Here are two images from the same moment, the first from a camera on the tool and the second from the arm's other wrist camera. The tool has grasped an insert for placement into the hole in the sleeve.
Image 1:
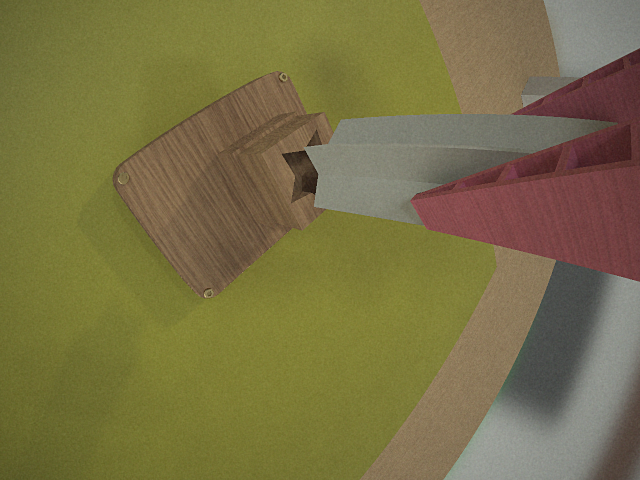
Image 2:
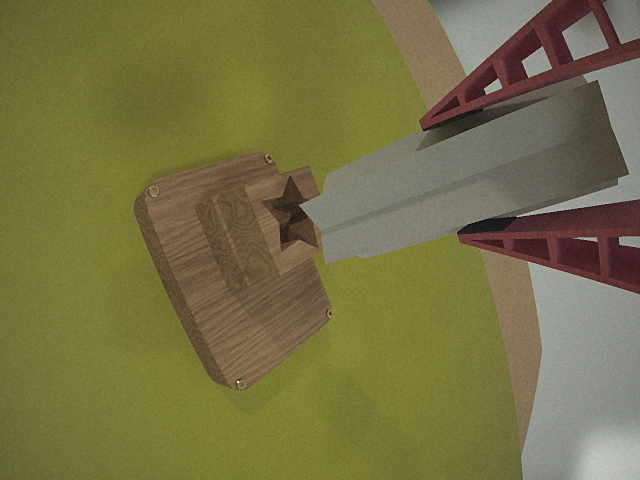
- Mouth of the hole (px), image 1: x=313, y=170
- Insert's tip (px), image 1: x=337, y=167
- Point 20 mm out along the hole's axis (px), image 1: x=343, y=172
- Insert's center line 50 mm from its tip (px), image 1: x=458, y=175
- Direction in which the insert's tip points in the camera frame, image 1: [-0.69, -0.18, 0.70]
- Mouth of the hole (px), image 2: x=295, y=215
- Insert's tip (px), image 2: x=336, y=221
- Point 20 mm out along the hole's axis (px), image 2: x=328, y=204
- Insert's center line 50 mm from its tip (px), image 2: x=458, y=176
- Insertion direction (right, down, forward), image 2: [-0.71, 0.17, 0.68]
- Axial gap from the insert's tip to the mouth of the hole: 26.3 mm
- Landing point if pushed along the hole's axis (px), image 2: x=291, y=234
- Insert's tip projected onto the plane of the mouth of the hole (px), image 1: x=297, y=165

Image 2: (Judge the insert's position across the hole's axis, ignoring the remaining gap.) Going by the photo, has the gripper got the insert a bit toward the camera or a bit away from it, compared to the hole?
A bit toward the camera, 5.9 mm.

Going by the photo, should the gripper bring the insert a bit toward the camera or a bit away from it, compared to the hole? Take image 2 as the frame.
A bit away from the camera, 5.9 mm.

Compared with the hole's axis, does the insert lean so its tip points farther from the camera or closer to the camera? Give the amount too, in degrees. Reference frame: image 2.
Closer, 1°

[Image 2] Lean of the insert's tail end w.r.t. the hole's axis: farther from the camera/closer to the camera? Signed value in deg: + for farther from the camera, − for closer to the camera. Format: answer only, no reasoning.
1

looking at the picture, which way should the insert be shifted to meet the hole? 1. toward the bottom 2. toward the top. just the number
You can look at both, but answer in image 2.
2

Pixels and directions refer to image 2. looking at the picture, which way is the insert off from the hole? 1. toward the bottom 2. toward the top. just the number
1

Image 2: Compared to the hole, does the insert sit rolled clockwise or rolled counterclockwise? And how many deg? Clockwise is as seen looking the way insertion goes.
0°

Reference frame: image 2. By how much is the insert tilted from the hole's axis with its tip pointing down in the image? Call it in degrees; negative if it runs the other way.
4
